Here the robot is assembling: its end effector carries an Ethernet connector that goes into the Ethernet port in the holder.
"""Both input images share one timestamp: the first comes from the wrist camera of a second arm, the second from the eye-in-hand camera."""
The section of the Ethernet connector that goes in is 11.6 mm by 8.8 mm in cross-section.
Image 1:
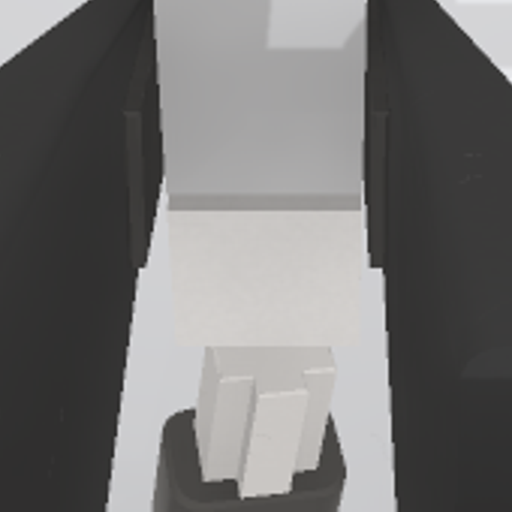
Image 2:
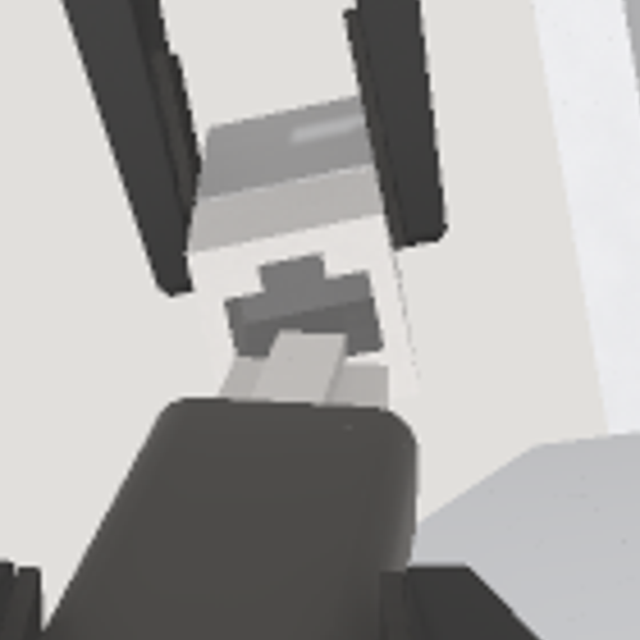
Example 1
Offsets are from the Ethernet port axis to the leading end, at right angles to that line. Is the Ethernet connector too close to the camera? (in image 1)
No.
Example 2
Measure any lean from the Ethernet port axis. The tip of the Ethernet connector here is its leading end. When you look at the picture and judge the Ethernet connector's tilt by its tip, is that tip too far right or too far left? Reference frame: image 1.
The tip is too far right.
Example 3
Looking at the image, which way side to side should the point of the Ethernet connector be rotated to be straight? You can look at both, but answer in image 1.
Left
